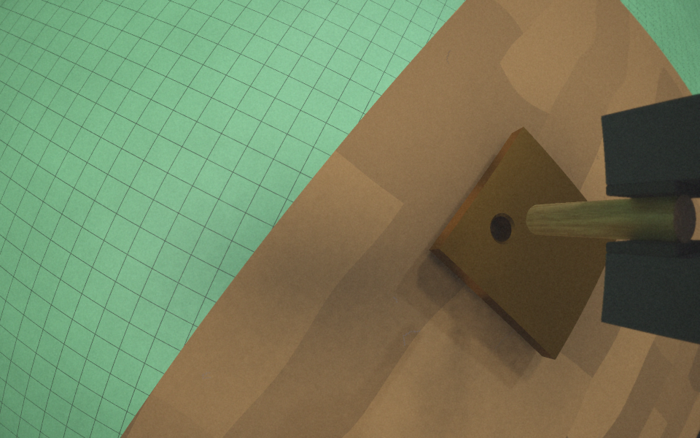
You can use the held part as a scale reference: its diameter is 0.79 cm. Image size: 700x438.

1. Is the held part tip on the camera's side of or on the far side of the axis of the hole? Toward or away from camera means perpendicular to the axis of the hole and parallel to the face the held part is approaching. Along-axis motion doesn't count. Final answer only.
Camera's side

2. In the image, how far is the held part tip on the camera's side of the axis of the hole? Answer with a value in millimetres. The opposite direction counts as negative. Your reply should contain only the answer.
4.2

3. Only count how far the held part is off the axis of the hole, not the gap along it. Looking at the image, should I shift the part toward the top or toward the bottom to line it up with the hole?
Shift it toward the bottom of the image.

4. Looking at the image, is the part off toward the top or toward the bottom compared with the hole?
It's off toward the top of the image.

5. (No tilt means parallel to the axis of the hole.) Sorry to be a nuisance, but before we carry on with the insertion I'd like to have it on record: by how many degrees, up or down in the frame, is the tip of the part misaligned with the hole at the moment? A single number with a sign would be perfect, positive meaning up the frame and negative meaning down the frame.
+6°

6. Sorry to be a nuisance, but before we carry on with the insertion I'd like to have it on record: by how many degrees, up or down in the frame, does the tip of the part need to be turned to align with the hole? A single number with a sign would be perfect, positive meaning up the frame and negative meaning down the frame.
-6°

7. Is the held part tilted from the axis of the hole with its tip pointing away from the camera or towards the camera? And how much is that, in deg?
7° away
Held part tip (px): (538, 219)
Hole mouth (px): (503, 228)
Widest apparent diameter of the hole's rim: 26 px
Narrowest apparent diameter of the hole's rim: 20 px
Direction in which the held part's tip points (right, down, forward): [-0.11, 0.00, 0.99]

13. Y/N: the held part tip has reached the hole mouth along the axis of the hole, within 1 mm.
No
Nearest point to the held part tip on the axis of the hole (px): (549, 220)
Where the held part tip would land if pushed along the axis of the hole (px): (492, 228)
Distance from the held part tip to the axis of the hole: 4.3 mm
